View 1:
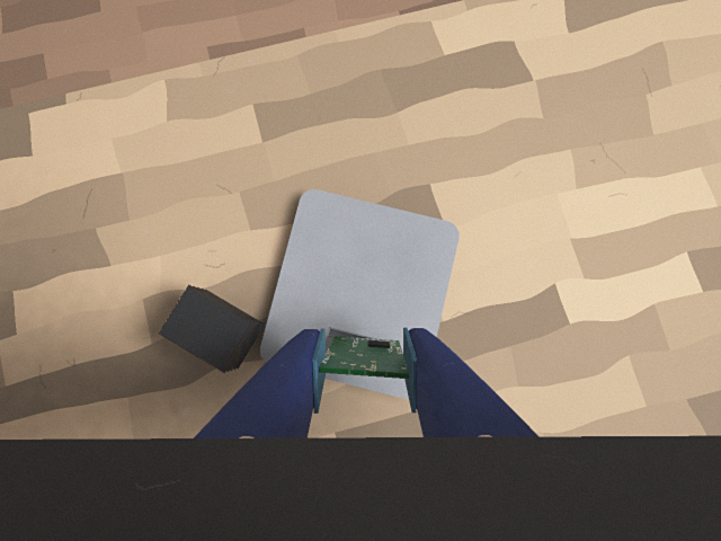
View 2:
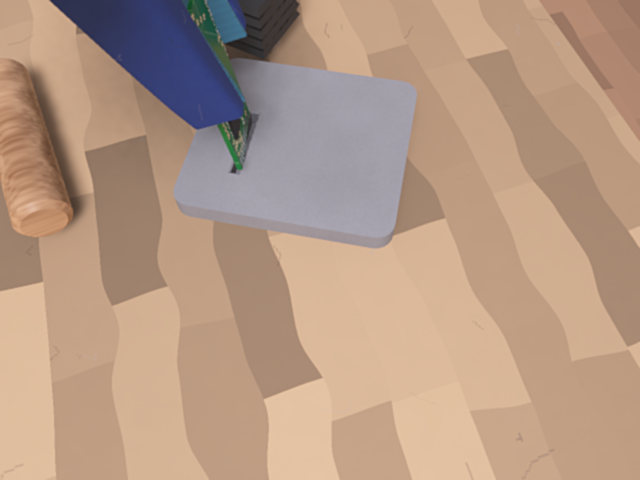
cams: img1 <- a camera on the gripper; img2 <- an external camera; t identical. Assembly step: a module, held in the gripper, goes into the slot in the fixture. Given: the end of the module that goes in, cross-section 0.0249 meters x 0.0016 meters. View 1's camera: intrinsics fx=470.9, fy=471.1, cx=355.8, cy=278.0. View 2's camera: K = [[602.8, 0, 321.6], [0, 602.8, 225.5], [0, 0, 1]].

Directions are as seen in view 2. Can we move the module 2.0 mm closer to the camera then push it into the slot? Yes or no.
No. That move goes the wrong way. Tilt the module's tail end 8° right and 4° closer to the camera, pivoting on its tip. Turn it 10° clockwise, as seen from its tail end. Shift the module 2.0 mm farther from the camera. Then guide it straight in.
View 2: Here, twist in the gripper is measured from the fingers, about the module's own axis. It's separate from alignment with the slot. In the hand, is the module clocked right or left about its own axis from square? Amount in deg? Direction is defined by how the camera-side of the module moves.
left, 4°
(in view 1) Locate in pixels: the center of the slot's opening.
x=361, y=340
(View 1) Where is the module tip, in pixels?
x=366, y=340
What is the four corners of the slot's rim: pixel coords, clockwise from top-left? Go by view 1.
x=329, y=328, x=394, y=344, x=392, y=352, x=328, y=335
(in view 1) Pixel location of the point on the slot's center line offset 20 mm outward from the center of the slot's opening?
x=361, y=341
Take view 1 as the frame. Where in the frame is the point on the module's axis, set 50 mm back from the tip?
x=363, y=370
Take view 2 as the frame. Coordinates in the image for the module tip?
x=244, y=140
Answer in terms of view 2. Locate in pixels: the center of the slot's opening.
x=244, y=141
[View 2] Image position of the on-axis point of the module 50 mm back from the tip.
x=193, y=20
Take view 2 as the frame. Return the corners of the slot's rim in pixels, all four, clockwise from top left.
x=250, y=112, x=258, y=113, x=238, y=173, x=230, y=171
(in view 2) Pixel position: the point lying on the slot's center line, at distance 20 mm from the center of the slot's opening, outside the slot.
x=237, y=101
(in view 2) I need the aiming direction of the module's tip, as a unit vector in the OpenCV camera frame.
[0.16, 0.53, 0.83]
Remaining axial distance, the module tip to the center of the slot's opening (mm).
2.9 mm
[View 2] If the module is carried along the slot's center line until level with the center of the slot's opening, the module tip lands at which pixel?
x=245, y=146
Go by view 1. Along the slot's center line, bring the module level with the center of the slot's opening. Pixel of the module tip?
x=366, y=340
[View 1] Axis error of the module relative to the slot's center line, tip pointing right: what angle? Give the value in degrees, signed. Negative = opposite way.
2
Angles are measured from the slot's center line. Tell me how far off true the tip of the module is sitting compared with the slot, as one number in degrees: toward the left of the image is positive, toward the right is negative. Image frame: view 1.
-2°
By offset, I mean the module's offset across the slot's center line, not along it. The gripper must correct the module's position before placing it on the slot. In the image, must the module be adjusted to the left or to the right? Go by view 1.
To the left
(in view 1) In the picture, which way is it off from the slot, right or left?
right
